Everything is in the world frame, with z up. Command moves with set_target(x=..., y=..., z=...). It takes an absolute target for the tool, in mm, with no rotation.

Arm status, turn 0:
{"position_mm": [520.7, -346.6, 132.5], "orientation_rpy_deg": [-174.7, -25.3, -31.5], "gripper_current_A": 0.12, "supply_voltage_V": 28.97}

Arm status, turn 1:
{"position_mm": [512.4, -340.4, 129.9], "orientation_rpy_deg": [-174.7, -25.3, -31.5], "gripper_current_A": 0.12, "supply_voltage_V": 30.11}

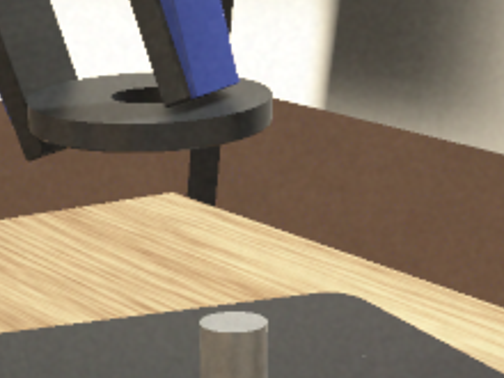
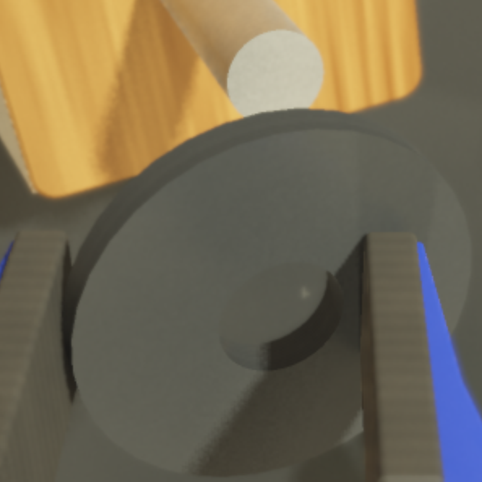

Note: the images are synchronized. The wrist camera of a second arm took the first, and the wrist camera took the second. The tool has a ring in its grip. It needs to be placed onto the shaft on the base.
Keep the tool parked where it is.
set_target(x=512.4, y=-340.4, z=129.9)
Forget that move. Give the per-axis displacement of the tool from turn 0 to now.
[-8.3, 6.2, -2.6]
